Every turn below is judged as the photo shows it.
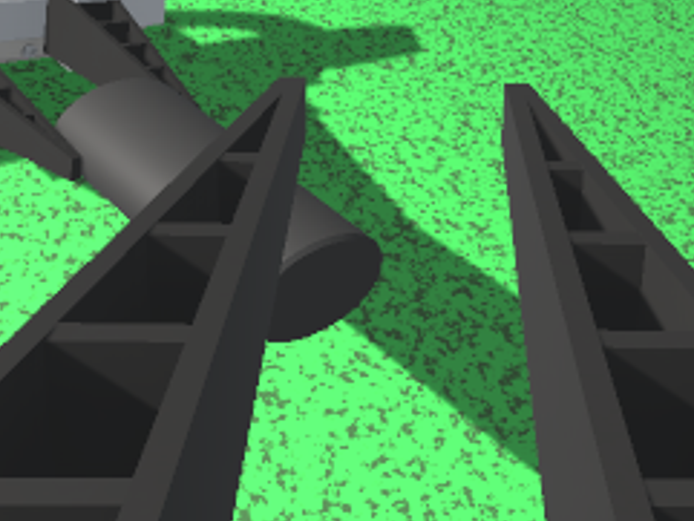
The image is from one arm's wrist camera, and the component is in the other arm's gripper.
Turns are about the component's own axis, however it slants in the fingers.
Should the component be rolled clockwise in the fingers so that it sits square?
yes
